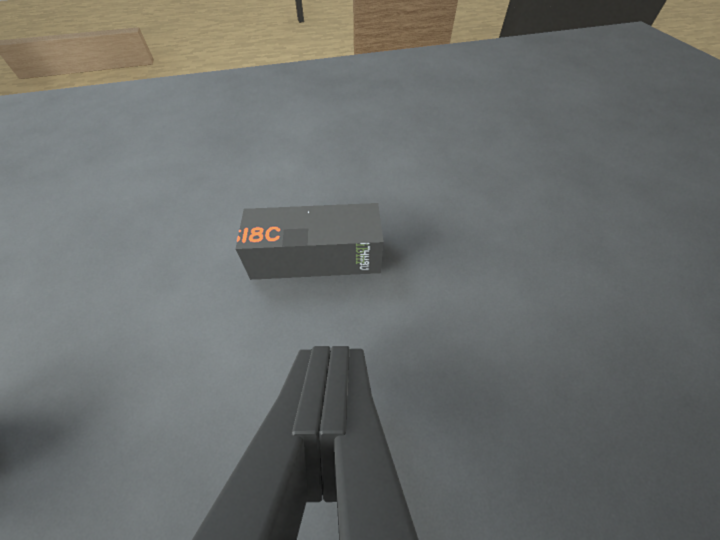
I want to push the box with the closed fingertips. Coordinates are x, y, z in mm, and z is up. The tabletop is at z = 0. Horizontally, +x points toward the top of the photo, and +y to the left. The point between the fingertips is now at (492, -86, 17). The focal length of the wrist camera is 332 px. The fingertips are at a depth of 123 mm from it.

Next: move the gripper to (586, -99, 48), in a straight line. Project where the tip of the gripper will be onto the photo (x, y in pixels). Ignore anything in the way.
(364, 147)

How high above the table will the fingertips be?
48 mm

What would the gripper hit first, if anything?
Nothing
